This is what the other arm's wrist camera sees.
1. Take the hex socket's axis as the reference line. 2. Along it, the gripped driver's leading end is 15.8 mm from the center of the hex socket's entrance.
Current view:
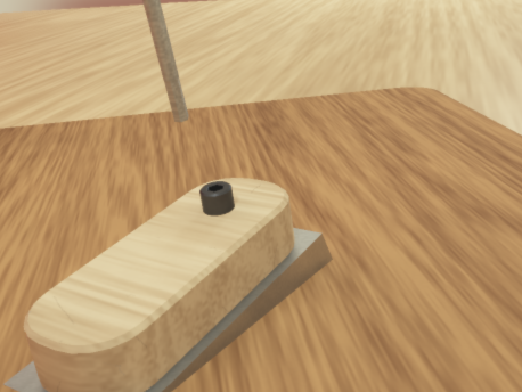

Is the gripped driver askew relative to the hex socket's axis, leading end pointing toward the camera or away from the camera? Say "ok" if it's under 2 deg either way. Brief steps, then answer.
If it were straight, the gripped driver would be seen about 71° from end-on
It's seen about 66° from end-on
Its rear end leans 71 - 66 = 5° toward the camera, so its leading end points away from the camera
So: Away
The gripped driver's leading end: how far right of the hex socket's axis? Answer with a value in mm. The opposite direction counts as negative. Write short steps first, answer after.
Leading end at [181, 119], hex socket at [215, 187]
Gap along the axis ≈ 15.8 mm
Pushed straight in, it lands at [194, 184]
Its miss has a component of 20.3 px left
Scale that way ≈ 4.46 px/mm
Offset = 20.3 / 4.46 = 4.6 mm
So: -4.6
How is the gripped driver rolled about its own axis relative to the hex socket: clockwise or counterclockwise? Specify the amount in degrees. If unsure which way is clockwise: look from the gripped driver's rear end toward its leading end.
Unclear from this view: somewhere between 28 deg clockwise and 6 deg counterclockwise. A closer look or another angle would help.
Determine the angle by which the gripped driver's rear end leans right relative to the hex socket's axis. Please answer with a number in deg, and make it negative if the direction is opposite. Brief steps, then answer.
Leading end at [181, 119]
20 mm back along its center line: [160, 34]
If it were straight, that would be at [165, 31]
The difference has a component of 5.8 px left
At about 4.79 px/mm, that's 5.8 / 4.79 = 1.2 mm
Its rear end leans asin(1.2 / 20) = 3° that way, so its leading end points right
So: -3
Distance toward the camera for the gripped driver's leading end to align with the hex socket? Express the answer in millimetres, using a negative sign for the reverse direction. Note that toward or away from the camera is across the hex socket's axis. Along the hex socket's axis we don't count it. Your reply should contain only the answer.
3.9
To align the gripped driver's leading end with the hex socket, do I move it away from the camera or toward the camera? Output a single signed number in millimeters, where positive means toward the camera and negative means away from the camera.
3.9
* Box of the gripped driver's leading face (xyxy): [174, 116, 188, 123]
